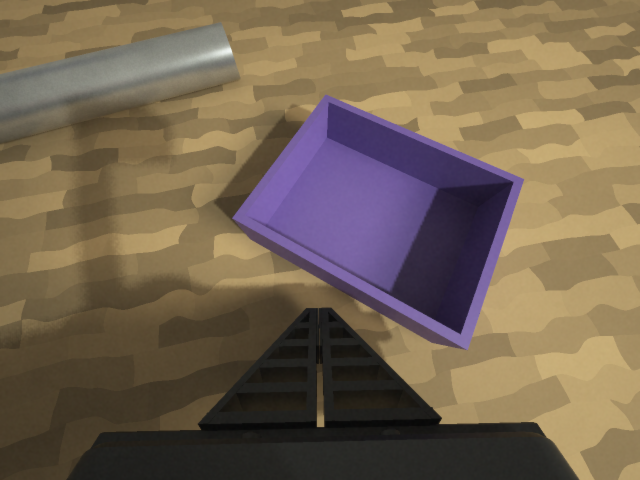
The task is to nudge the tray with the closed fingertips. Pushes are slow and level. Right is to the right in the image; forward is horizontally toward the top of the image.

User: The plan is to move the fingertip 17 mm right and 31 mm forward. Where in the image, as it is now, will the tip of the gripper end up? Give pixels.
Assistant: [353, 250]

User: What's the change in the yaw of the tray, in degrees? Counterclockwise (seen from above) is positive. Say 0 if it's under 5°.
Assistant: 0
